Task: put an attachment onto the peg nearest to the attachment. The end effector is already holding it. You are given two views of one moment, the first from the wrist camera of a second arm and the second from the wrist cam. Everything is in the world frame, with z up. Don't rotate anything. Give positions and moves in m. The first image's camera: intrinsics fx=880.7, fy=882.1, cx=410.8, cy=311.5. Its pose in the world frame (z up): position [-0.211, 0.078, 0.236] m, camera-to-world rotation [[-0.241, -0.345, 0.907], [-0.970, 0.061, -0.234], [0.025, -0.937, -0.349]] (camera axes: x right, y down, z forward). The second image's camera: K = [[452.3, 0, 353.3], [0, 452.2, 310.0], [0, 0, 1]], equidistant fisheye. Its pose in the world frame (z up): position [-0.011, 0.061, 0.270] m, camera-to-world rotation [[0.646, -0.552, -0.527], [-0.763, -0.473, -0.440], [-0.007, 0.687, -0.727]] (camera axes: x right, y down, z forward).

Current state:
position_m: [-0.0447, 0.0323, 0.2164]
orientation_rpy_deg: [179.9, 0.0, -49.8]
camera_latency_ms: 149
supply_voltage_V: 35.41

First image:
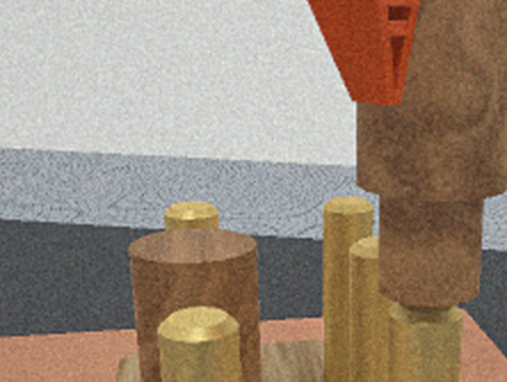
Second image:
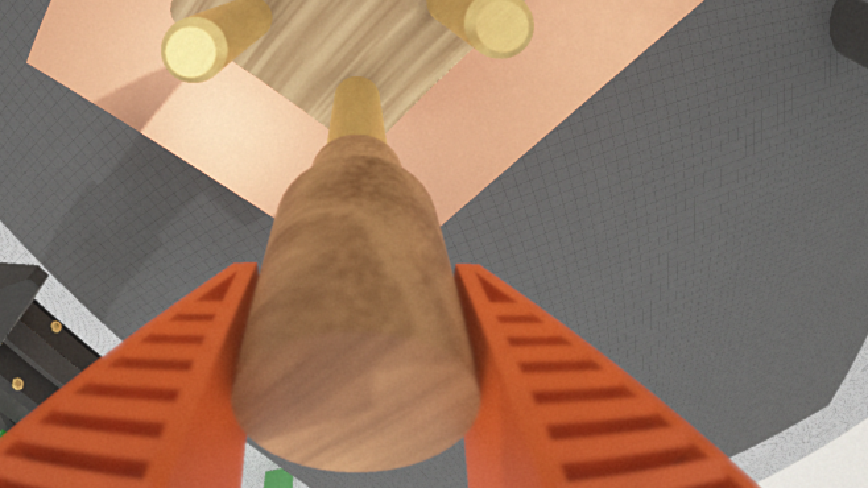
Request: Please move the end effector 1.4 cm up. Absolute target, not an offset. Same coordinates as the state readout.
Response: [-0.0447, 0.0323, 0.2304]
